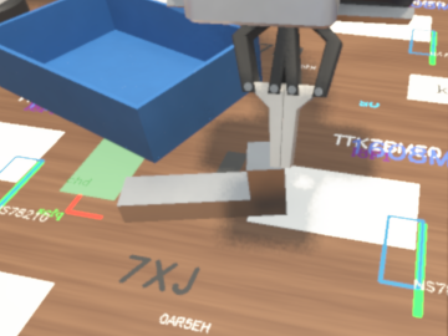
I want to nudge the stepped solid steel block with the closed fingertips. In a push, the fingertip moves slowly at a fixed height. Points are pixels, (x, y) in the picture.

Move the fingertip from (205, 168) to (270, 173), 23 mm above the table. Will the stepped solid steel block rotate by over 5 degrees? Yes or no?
Yes
